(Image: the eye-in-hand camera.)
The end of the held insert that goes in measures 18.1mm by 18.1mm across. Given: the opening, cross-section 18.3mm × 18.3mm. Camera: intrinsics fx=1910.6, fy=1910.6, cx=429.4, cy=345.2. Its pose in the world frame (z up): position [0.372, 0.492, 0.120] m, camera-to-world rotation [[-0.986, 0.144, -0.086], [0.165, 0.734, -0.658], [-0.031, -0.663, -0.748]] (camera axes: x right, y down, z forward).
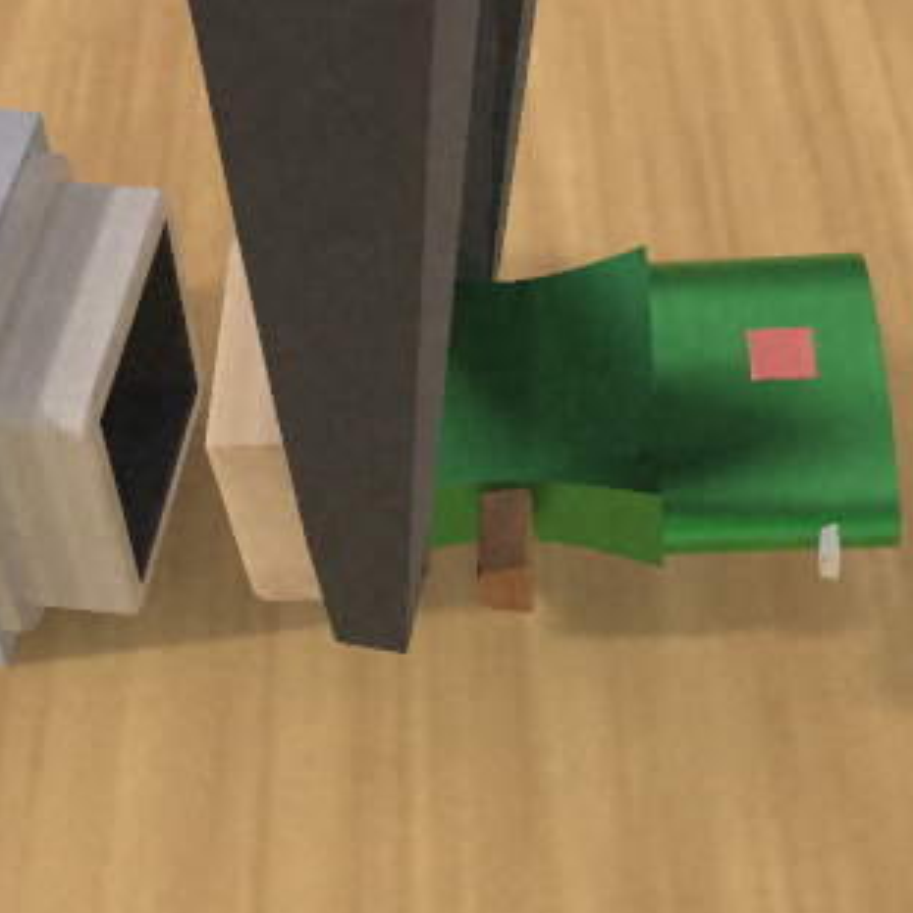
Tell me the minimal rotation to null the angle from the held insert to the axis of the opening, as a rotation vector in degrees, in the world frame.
[-1, -4, -6]
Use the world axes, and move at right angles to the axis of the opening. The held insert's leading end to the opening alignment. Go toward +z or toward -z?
-z
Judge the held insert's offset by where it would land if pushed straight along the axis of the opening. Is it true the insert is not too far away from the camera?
Yes
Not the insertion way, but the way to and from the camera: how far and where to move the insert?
5.7 mm farther from the camera
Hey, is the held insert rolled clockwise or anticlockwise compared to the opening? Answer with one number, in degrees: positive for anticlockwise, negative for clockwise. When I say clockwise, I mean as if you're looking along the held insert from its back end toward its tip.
2
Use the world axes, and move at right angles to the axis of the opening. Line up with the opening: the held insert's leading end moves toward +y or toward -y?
-y
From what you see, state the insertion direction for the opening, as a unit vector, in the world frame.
[0.95, -0.30, 0.00]
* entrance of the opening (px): (153, 403)
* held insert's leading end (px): (242, 418)
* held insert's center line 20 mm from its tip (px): (533, 406)
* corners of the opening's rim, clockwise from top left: (165, 224), (196, 389), (142, 580), (101, 420)
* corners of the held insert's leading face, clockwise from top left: (231, 241), (273, 396), (253, 592), (205, 445)
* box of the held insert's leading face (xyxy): [205, 241, 273, 592]
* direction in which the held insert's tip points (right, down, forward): [-0.99, 0.04, 0.10]
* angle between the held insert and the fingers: 84 deg
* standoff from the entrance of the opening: 7.8 mm
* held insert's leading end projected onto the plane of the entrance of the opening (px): (132, 408)
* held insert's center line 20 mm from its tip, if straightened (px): (532, 444)
